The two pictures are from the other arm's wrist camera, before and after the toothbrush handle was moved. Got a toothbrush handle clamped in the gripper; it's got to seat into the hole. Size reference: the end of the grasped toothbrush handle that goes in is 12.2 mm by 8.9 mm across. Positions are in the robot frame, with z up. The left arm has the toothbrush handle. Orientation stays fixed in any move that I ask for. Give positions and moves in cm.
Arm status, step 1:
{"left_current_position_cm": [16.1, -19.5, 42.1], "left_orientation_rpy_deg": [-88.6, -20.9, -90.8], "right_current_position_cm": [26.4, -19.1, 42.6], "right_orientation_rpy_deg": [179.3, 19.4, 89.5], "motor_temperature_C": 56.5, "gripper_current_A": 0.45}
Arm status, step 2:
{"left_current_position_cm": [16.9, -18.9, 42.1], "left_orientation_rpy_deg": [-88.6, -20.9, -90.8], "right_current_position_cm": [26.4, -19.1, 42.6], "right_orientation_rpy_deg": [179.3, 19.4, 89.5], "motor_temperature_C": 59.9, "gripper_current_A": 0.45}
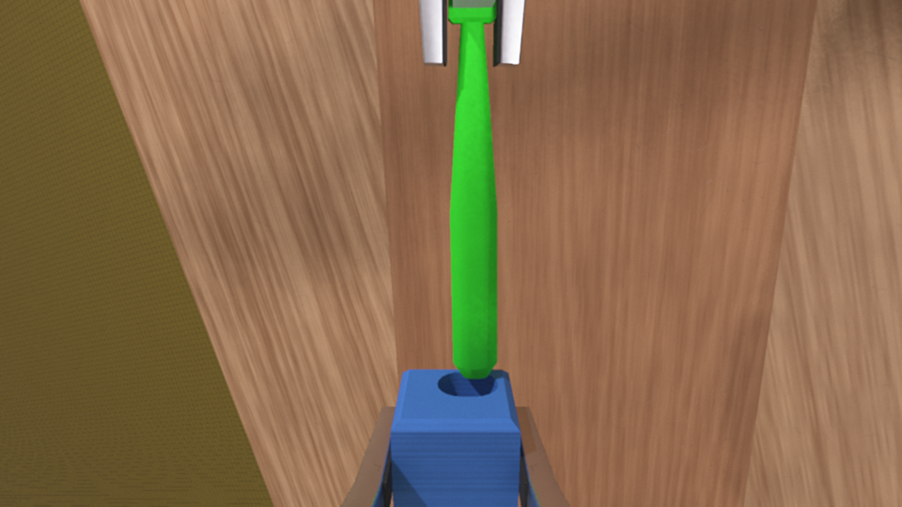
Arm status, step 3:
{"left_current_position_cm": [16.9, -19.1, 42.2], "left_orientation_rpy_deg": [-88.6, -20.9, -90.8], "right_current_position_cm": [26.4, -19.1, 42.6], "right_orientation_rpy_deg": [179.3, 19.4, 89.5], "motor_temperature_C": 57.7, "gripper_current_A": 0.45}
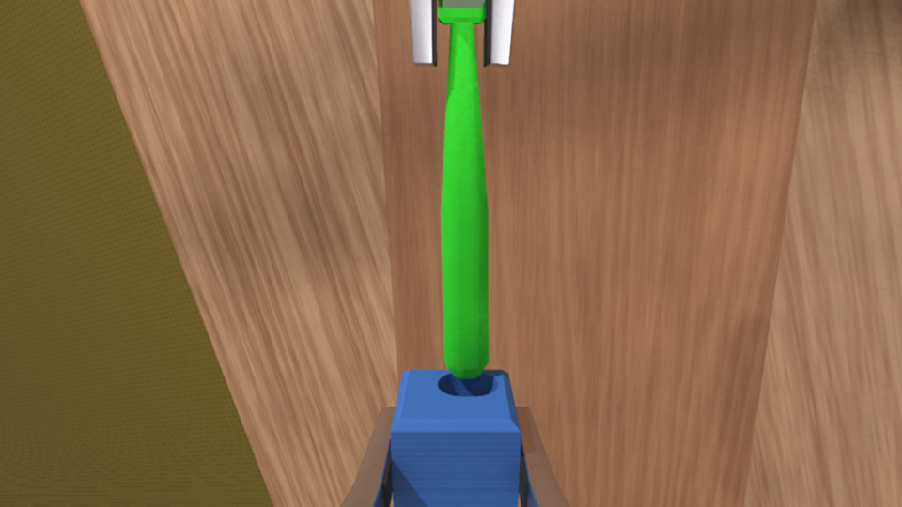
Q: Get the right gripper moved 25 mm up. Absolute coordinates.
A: [26.4, -19.1, 45.1]
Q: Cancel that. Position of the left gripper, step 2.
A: [16.9, -18.9, 42.1]
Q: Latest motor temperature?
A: 57.7 C
